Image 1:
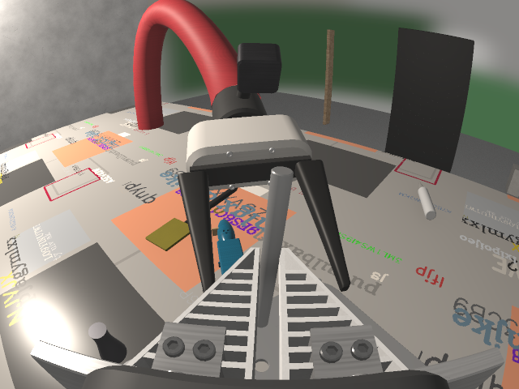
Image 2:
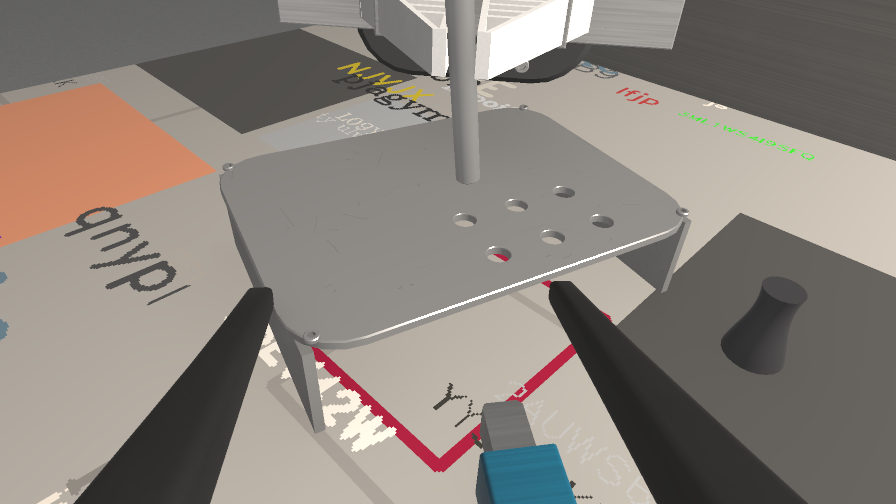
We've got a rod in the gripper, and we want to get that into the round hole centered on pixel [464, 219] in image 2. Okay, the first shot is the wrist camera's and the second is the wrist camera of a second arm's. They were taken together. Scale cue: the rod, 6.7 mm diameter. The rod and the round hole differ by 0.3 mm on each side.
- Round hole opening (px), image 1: [261, 365]
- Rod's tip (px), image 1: [260, 322]
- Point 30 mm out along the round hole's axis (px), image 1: [260, 333]
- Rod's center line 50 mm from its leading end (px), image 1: [273, 233]
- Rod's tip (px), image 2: [467, 178]
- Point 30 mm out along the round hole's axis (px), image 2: [470, 132]
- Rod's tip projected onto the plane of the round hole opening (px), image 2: [463, 241]
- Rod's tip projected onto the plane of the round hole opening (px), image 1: [261, 345]
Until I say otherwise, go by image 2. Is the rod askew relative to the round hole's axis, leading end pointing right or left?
Right
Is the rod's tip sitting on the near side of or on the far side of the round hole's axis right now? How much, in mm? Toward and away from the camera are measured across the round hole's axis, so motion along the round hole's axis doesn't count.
Near side, 11.4 mm
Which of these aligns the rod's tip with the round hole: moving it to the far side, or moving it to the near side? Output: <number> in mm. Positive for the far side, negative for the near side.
+11.4
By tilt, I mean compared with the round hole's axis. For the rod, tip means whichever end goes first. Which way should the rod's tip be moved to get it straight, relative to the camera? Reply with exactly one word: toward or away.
toward
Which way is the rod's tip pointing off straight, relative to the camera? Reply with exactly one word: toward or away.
away
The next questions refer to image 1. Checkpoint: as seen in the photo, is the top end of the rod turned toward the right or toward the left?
right
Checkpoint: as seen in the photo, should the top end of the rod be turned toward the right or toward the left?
left
